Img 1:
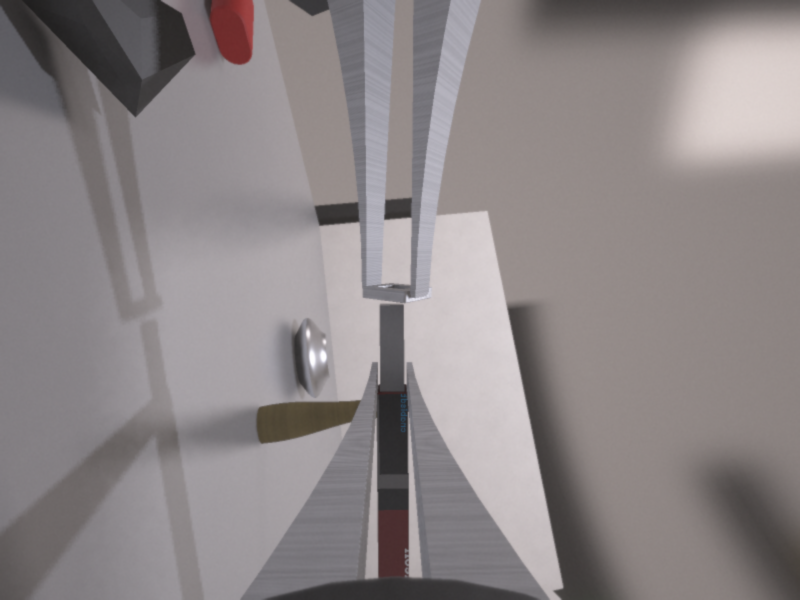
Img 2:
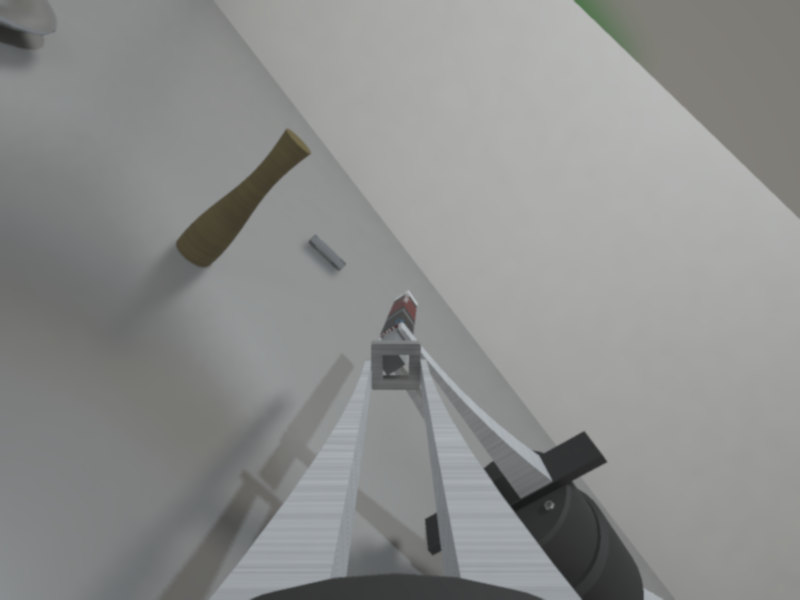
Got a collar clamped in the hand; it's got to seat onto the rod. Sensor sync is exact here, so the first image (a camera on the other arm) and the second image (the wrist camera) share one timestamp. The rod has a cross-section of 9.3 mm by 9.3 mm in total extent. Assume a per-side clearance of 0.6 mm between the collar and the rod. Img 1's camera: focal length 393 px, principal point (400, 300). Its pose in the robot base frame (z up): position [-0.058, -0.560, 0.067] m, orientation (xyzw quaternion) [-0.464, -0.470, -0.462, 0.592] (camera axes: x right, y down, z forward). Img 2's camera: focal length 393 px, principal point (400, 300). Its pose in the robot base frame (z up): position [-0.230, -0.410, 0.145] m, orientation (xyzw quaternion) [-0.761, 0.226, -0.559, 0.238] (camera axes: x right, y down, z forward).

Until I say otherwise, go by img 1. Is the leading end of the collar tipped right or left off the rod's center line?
left

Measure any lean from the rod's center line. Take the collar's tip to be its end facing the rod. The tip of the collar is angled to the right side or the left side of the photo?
It is angled to the left side.

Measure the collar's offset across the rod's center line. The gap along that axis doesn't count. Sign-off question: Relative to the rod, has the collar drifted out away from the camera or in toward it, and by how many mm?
In toward the camera, 1 mm

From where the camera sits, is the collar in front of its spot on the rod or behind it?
in front

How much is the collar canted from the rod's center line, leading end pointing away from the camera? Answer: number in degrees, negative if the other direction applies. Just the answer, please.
5

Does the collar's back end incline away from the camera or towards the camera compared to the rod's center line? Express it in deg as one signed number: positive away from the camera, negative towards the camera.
-5

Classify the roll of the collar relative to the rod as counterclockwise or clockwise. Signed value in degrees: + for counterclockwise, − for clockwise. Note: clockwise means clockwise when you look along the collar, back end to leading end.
-35

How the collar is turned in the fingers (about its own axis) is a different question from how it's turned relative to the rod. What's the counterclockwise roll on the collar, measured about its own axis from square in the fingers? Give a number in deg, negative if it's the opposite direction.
0
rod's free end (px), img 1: (391, 304)
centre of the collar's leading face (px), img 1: (397, 297)
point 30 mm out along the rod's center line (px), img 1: (391, 225)
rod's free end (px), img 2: (390, 361)
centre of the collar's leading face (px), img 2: (395, 363)
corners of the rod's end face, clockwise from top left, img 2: (374, 358), (393, 346), (405, 364), (387, 376)
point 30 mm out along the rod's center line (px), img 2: (382, 390)
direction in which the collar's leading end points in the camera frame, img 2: [-0.01, -0.22, 0.97]
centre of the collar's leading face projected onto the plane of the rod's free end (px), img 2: (396, 361)
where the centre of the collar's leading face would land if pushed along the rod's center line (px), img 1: (397, 304)

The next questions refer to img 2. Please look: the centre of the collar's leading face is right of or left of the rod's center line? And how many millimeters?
right, 2 mm

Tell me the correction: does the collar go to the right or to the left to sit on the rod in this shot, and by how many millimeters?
To the left, 2 millimeters
